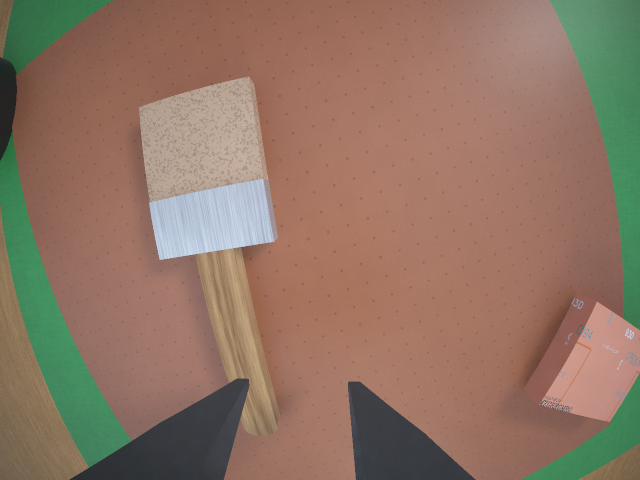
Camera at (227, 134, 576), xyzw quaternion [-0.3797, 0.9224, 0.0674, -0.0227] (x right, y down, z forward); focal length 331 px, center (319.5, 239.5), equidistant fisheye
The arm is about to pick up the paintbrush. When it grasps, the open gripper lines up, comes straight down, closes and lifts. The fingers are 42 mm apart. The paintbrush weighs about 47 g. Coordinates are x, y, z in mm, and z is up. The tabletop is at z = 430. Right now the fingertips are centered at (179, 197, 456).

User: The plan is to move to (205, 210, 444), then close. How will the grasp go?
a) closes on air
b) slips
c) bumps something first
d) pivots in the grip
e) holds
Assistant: a
